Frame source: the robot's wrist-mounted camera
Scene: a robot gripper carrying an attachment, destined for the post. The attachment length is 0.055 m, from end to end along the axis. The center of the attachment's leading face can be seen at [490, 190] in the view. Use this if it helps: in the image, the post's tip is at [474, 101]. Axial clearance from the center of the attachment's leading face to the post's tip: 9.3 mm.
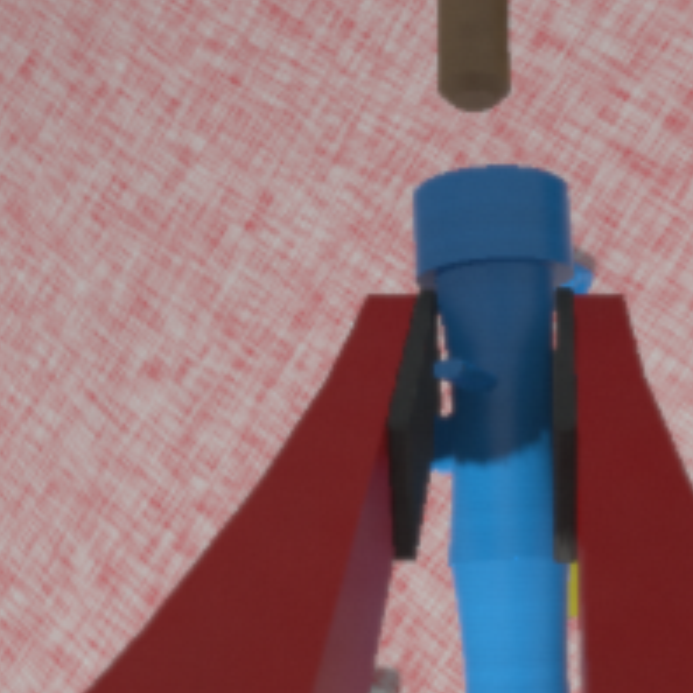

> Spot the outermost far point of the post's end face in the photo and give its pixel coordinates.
[474, 112]
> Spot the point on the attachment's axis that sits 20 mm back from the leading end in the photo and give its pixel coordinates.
[502, 403]
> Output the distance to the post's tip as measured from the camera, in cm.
13.0 cm
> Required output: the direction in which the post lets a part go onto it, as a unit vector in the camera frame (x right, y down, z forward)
[-0.02, -0.94, 0.33]
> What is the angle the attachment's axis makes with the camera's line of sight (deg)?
72
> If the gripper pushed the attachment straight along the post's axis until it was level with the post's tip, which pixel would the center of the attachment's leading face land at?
[489, 100]
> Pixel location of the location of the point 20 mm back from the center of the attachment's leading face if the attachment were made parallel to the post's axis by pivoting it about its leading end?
[494, 398]
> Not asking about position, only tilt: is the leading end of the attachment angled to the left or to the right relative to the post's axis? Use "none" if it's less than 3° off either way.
none
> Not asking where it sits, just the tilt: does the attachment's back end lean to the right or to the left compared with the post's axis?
Right
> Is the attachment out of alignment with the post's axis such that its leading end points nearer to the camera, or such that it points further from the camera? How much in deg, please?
6° nearer
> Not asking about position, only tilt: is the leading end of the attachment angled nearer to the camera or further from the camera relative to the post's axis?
Nearer
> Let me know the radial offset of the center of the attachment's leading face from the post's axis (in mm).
1.4
